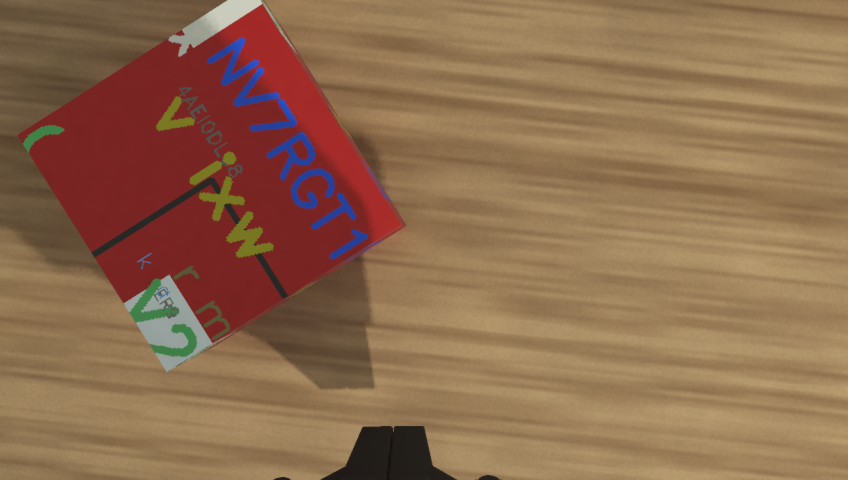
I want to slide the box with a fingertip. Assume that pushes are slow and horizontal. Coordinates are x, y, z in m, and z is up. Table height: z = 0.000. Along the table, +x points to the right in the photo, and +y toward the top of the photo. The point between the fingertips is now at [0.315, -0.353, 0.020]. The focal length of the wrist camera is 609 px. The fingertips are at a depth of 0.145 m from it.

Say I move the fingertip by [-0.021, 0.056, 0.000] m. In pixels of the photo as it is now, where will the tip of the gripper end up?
[306, 221]

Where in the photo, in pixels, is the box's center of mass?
[231, 184]

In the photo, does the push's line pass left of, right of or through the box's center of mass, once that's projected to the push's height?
Right of it

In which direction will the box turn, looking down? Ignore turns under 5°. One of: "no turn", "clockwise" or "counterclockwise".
counterclockwise

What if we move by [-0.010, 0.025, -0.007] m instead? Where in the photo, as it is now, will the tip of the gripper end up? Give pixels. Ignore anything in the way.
[356, 346]
